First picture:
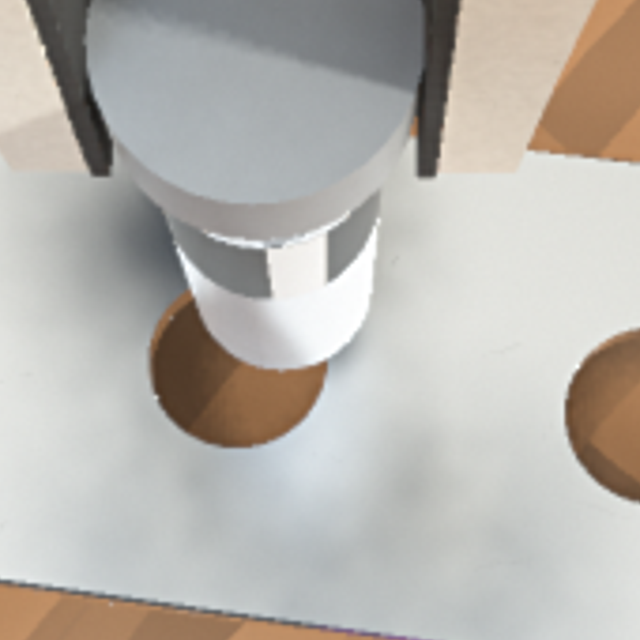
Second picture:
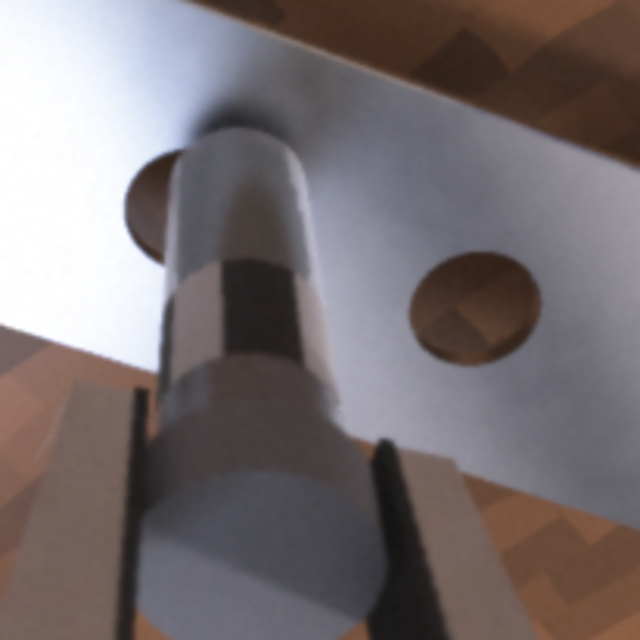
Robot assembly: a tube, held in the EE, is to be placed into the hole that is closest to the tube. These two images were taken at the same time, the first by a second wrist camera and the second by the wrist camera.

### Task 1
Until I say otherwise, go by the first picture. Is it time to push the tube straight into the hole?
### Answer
No. Swing the tube's back end 5° to the far side, pivoting on its leading end. Shift the tube 5.2 mm left and 5.2 mm to the near side. Then slide it straight in.
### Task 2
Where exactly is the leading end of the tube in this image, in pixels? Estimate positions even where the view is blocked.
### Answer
(282, 286)
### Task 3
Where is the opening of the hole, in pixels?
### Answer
(237, 360)
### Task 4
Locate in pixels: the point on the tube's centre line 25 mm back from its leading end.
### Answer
(274, 211)
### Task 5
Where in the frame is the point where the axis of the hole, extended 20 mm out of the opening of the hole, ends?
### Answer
(222, 295)
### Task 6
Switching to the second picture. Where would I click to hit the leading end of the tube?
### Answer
(237, 185)
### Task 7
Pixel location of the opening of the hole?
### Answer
(190, 211)
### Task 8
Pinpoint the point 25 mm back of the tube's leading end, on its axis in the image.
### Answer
(242, 302)
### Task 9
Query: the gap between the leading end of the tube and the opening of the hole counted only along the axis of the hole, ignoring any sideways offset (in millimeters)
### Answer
3.5
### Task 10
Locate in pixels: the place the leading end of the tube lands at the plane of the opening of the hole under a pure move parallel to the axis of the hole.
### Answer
(236, 174)
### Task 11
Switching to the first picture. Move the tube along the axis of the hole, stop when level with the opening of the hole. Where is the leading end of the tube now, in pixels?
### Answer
(284, 297)
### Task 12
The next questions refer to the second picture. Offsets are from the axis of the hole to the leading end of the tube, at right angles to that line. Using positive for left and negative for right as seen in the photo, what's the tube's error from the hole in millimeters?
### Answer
-5.7 mm
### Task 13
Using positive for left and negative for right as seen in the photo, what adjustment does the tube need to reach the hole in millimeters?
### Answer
+5.7 mm
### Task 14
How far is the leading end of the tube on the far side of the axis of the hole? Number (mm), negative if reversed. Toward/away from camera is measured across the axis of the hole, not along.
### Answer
-4.8
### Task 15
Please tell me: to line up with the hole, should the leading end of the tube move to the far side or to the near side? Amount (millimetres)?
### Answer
4.8 mm to the far side
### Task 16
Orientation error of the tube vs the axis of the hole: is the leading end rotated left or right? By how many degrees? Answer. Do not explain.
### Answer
1° right
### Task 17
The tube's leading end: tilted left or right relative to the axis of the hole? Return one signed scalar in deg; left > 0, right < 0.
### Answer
-1
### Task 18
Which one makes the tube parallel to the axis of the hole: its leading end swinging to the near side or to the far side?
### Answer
far side
